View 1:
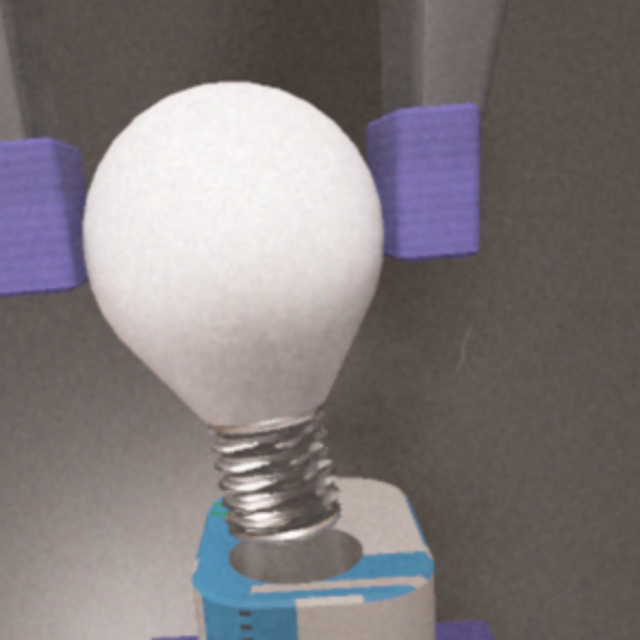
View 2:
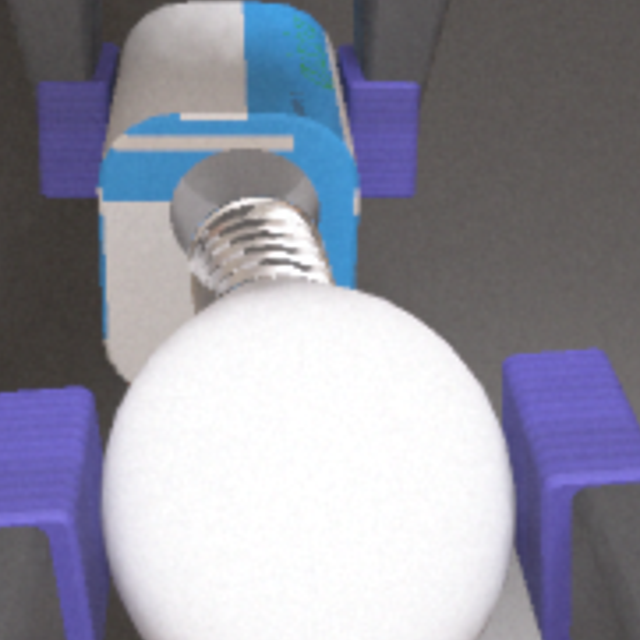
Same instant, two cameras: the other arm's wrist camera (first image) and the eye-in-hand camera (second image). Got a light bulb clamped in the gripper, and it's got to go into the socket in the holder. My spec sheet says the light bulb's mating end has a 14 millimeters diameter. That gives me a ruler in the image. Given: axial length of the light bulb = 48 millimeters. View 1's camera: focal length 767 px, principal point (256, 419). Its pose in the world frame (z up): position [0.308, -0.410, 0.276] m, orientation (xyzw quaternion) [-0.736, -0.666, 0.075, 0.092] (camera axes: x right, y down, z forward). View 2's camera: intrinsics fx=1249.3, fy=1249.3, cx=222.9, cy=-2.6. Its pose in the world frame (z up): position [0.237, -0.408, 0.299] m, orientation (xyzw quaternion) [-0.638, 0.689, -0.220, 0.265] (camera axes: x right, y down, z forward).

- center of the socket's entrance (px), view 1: (295, 552)
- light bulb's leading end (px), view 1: (285, 523)
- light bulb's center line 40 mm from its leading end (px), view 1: (221, 173)
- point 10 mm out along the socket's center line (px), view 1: (289, 470)
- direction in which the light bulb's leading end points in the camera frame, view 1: [0.18, 0.96, 0.21]
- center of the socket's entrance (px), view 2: (244, 214)
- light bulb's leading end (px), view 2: (254, 249)
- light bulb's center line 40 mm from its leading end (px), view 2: (322, 571)
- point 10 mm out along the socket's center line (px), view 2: (246, 269)
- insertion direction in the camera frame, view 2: [0.00, -0.36, 0.93]
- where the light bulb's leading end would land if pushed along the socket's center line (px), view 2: (254, 236)
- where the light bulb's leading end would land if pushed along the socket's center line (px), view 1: (287, 543)
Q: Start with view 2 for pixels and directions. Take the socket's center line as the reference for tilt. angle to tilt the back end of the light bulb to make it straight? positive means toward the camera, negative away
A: +3°
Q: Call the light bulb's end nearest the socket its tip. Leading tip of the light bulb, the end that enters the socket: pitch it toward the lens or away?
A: Away
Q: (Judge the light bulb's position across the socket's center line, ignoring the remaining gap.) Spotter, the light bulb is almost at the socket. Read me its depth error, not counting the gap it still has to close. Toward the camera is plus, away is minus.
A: -2.6 mm
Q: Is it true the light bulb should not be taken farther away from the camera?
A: Yes
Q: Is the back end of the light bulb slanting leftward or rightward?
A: It slants rightward.
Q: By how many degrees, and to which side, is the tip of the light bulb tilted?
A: 6° to the left
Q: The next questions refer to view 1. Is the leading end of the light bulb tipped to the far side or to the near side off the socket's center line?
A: near side
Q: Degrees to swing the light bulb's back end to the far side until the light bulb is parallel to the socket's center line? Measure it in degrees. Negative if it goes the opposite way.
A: -3
